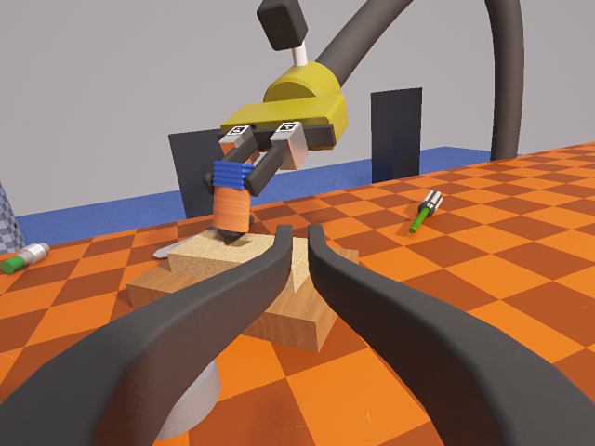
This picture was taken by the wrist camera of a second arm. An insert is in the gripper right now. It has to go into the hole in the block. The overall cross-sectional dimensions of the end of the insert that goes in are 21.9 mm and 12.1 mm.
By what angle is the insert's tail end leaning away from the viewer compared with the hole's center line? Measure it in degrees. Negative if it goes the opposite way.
+7.5

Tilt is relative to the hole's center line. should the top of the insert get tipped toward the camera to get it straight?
yes

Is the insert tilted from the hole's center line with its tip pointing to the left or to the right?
Left

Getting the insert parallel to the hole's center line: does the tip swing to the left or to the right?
Right

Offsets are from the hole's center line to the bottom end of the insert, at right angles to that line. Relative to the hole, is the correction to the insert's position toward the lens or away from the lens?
Toward the lens

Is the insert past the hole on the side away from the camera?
Yes

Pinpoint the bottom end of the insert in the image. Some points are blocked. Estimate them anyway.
(229, 239)

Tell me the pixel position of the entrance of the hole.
(235, 242)

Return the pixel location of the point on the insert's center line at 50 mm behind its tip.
(233, 175)

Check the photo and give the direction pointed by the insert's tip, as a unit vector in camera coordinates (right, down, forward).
[-0.09, 0.98, 0.17]

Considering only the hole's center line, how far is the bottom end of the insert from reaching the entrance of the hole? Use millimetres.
1.6 mm

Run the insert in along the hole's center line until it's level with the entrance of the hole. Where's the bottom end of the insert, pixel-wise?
(229, 241)

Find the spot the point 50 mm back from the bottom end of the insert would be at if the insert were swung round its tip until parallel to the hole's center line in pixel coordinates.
(218, 176)
